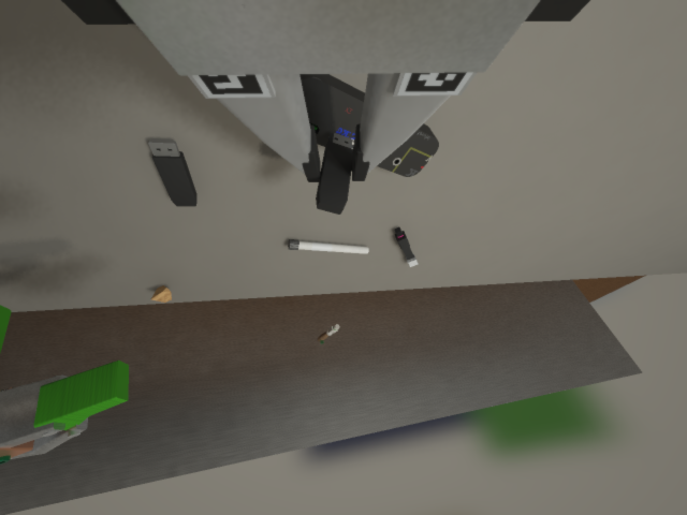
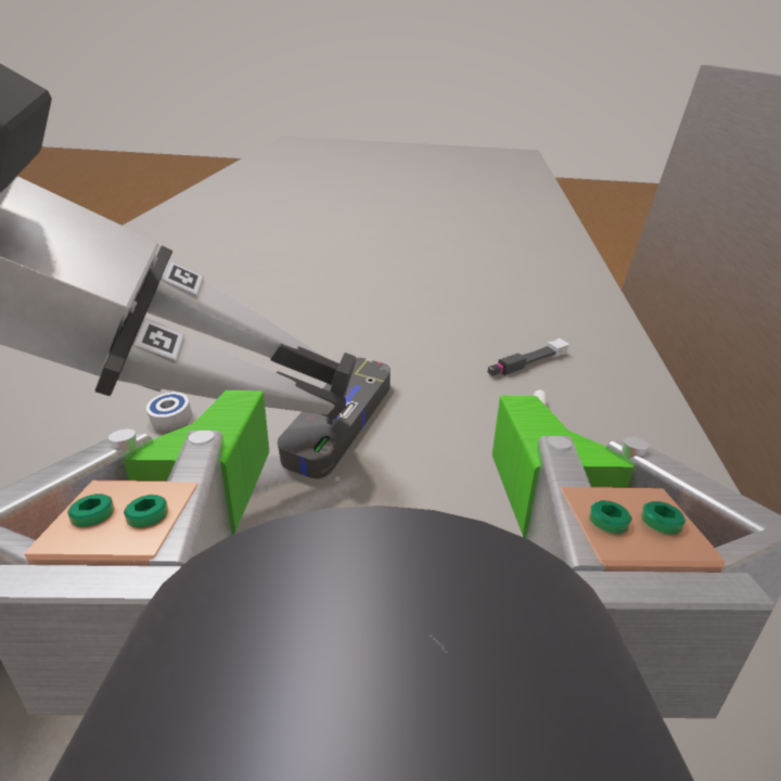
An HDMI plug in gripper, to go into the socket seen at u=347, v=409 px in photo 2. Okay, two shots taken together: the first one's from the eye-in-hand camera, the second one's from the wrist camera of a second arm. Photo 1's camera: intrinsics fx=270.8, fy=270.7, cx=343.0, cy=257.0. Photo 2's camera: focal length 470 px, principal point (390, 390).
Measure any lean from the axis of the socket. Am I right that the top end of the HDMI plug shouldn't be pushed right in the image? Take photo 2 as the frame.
Yes

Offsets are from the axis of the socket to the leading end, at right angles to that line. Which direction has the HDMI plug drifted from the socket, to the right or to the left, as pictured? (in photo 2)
It has drifted to the left.

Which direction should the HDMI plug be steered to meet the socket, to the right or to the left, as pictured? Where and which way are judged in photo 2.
It should be steered to the right.

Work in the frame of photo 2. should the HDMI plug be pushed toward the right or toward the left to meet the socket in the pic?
toward the right

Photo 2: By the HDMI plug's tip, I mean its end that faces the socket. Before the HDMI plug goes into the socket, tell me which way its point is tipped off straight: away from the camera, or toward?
Away

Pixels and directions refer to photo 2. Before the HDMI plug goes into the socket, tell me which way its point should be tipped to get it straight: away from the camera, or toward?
Toward

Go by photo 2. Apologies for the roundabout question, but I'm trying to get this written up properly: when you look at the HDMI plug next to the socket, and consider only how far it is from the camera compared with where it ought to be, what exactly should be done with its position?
Move it farther from the camera

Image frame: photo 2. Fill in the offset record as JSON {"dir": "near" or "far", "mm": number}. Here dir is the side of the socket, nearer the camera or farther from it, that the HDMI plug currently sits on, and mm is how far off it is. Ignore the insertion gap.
{"dir": "near", "mm": 10.8}

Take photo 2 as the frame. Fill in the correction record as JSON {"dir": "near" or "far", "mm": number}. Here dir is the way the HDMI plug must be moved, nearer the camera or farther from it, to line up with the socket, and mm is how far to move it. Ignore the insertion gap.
{"dir": "far", "mm": 10.8}

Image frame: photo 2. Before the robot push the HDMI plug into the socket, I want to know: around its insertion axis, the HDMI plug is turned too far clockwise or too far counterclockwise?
Too far counterclockwise
